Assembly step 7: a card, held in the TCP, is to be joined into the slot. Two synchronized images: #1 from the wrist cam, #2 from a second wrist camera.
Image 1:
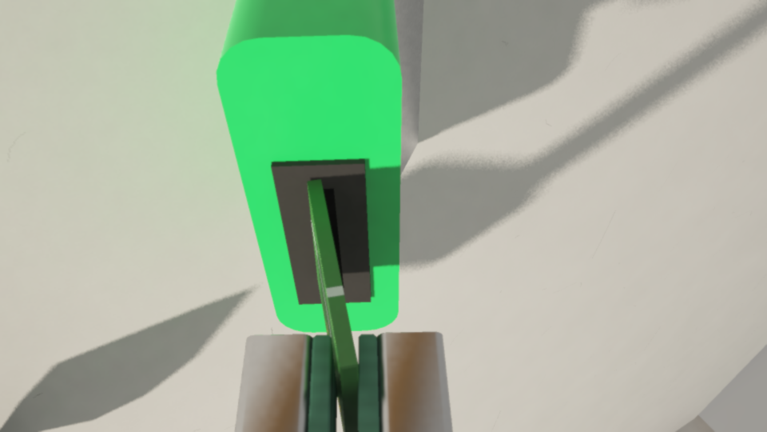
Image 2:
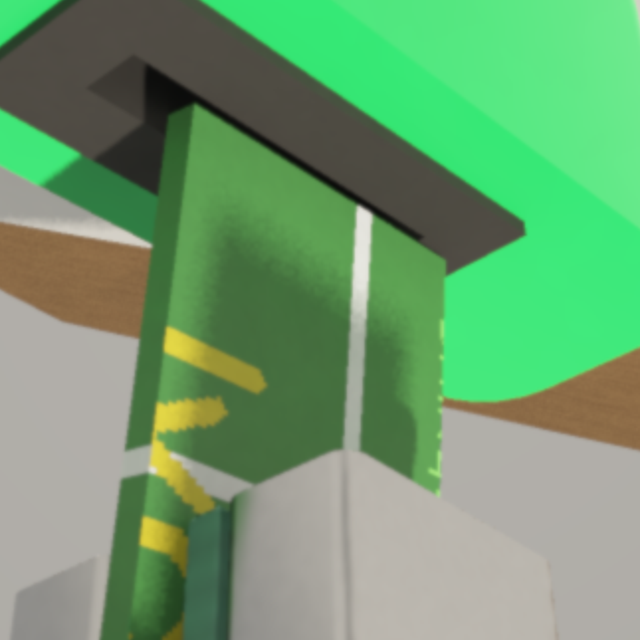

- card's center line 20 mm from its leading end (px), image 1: (337, 335)
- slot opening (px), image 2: (268, 168)
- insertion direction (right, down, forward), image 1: [-0.03, -0.73, 0.69]
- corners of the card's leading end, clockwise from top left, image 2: (169, 112), (194, 101), (445, 257), (421, 265)
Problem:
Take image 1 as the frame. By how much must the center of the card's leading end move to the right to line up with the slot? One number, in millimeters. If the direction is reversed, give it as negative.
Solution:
1
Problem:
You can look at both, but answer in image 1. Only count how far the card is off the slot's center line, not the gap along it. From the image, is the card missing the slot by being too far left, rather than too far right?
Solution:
Yes
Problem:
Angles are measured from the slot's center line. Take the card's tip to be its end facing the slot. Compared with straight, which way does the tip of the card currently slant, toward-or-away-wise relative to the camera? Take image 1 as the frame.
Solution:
Away from the camera
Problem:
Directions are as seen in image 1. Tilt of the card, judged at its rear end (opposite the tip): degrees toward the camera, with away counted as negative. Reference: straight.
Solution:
2°
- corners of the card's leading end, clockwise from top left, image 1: (306, 180), (320, 178), (329, 277), (317, 279)
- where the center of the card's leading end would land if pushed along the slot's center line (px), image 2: (318, 183)
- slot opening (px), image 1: (327, 243)
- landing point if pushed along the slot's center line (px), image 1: (319, 230)
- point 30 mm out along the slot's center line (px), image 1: (320, 414)
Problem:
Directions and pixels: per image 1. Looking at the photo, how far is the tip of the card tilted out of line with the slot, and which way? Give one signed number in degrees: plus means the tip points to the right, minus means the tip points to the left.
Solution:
-10°
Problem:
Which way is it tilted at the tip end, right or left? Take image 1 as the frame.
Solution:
left
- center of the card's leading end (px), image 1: (319, 233)
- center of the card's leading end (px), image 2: (318, 190)
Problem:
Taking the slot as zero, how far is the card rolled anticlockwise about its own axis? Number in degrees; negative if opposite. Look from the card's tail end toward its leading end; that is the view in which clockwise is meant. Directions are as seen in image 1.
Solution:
-1
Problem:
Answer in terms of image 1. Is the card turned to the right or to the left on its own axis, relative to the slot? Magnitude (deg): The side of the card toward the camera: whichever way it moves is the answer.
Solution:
1° right
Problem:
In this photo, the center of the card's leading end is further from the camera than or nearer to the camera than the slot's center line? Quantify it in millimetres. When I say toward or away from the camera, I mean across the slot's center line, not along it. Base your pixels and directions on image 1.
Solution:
3 mm nearer
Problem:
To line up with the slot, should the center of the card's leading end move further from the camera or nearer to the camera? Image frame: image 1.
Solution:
further
